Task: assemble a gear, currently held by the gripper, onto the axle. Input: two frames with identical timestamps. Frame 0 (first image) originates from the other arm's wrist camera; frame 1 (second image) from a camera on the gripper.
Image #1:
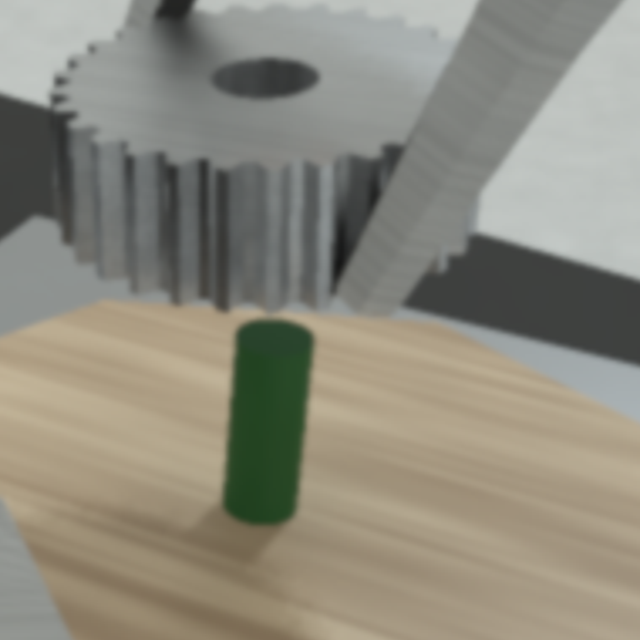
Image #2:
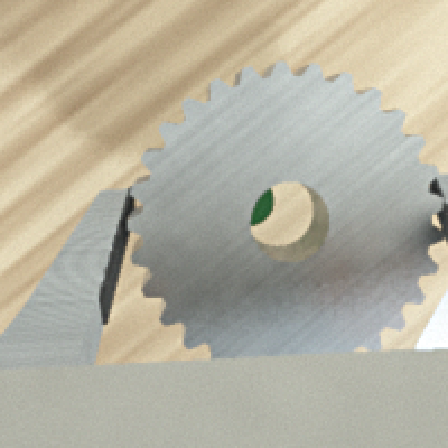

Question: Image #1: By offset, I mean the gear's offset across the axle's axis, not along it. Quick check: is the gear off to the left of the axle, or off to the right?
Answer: It's off to the left.
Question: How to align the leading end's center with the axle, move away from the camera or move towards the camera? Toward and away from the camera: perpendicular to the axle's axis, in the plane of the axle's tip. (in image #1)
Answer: Towards
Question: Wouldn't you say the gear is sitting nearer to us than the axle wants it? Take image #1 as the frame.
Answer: No
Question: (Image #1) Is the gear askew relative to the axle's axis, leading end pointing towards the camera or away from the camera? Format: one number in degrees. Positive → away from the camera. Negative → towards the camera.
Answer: 2
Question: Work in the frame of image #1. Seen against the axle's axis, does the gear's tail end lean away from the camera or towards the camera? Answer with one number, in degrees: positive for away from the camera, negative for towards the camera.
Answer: -2
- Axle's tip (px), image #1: [275, 336]
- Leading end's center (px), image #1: [263, 211]
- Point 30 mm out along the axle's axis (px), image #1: [295, 115]
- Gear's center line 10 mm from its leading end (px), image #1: [264, 137]
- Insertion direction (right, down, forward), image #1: [0.02, 0.85, 0.52]
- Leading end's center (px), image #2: [277, 210]
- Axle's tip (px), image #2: [249, 201]
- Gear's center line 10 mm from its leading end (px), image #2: [284, 216]
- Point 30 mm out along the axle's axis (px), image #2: [262, 232]
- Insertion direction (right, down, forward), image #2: [-0.12, -0.09, 0.99]
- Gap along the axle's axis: 15.9 mm
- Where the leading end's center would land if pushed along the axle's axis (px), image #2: [269, 196]
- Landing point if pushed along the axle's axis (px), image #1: [253, 323]
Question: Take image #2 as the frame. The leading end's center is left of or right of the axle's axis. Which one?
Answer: Right
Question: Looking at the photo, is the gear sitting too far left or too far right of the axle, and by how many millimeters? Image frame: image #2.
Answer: Too far right, 4.0 mm
